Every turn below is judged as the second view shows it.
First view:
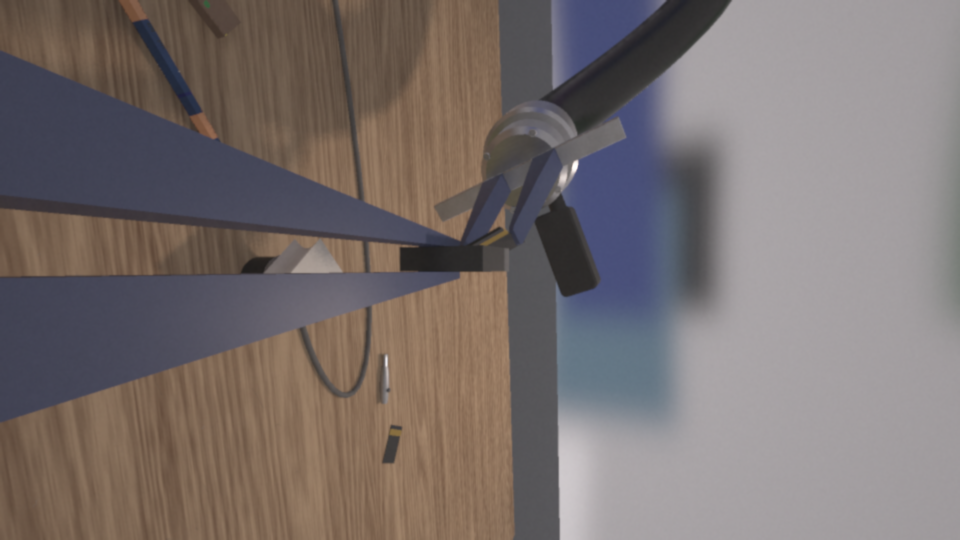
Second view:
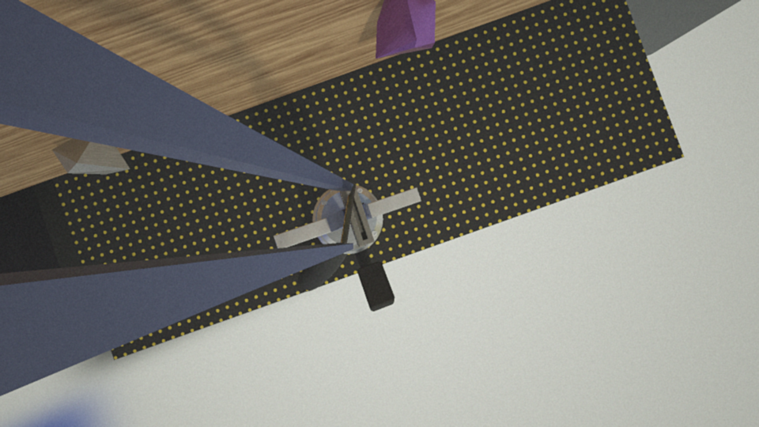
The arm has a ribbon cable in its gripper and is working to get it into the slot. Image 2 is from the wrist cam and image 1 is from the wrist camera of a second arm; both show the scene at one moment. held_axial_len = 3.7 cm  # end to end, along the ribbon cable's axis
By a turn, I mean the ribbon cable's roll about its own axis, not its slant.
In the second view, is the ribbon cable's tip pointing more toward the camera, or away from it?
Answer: Away
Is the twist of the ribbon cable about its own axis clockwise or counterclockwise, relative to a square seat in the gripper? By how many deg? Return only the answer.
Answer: Clockwise, 8°
